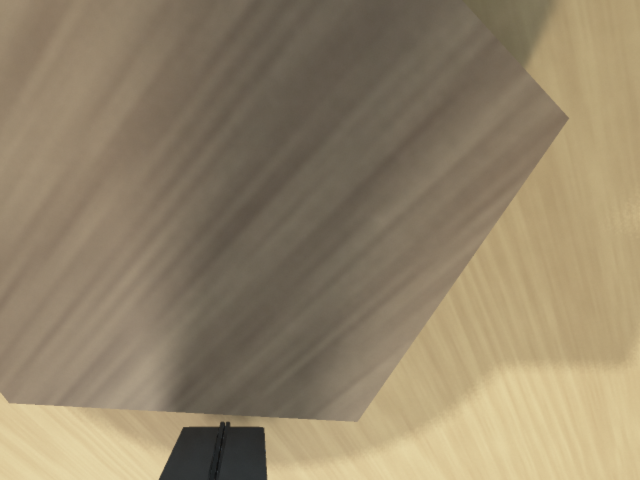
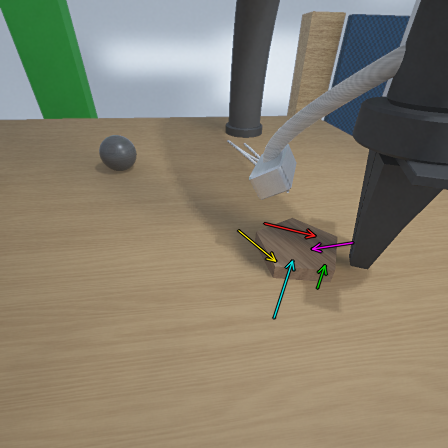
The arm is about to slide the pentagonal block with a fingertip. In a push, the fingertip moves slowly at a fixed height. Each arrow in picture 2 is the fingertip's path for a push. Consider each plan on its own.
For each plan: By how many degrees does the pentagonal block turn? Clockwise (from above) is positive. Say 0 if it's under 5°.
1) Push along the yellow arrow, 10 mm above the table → -33
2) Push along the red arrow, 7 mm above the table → 41
